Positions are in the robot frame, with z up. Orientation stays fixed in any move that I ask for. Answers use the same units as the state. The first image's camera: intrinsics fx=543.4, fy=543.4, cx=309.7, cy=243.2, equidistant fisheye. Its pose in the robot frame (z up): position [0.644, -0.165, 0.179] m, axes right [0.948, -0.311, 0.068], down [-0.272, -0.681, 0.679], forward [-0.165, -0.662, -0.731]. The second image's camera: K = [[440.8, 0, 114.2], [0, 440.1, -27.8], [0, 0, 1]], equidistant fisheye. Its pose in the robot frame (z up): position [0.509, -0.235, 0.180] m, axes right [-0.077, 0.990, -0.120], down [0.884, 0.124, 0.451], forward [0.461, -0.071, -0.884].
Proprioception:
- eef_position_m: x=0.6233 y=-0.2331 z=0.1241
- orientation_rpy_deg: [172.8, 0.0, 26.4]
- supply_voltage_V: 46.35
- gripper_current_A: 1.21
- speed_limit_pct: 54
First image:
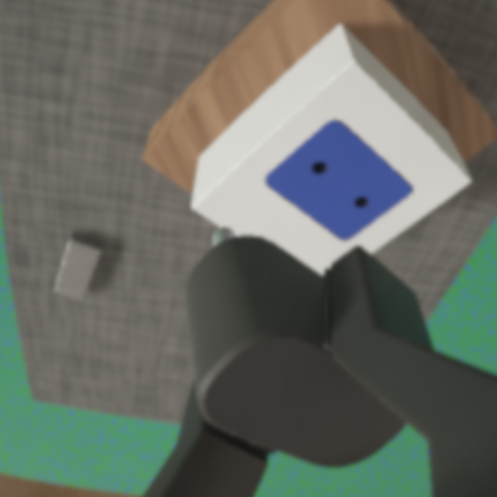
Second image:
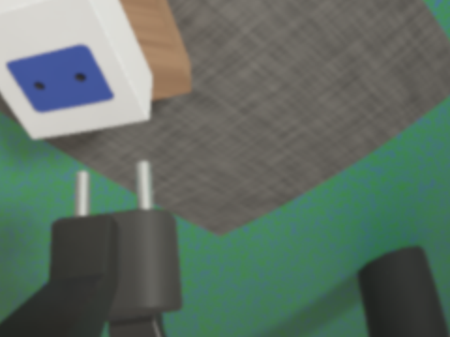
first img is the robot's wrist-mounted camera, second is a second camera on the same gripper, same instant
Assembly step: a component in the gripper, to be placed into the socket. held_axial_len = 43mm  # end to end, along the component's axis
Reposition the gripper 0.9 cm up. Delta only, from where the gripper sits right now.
x=0.0000 y=0.0000 z=0.0090
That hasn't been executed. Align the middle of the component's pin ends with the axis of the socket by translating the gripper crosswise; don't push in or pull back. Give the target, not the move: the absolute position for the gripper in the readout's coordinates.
x=0.6387 y=-0.2601 z=0.1241
